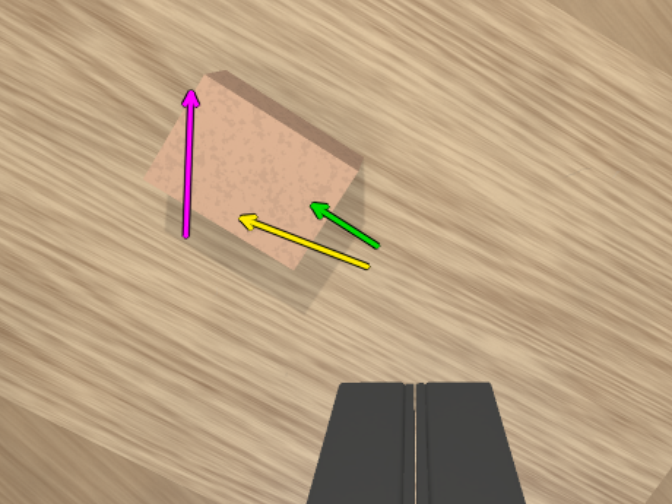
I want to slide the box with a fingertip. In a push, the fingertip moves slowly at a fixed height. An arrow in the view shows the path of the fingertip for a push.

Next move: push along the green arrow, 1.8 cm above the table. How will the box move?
It slides along with almost no turn.
